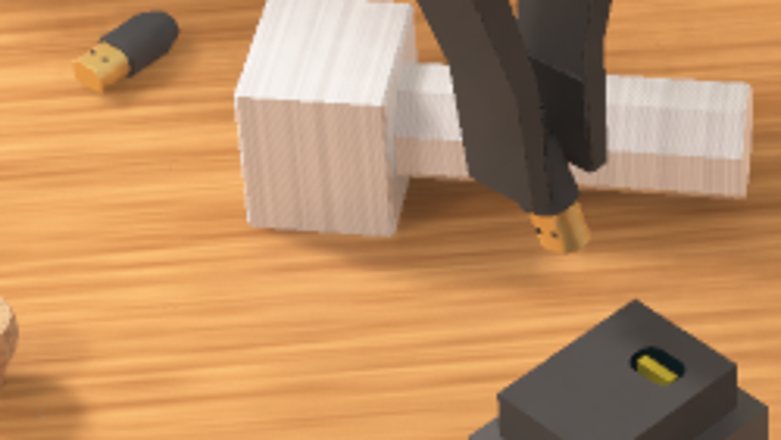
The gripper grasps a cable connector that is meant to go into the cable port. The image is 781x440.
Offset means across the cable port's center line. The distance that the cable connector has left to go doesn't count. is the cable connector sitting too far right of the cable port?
no

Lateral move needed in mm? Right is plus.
18.0 mm

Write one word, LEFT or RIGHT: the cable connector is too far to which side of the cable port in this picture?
LEFT

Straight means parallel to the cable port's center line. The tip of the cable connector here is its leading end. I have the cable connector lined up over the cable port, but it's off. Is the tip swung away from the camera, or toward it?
Toward the camera.

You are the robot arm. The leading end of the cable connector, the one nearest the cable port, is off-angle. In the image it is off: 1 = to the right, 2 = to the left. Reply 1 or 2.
1

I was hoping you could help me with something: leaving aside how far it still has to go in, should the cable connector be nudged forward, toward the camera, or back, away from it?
forward

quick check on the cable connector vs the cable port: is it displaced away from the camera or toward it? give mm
away from the camera, 27.8 mm

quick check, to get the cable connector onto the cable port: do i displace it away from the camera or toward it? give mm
toward the camera, 27.8 mm
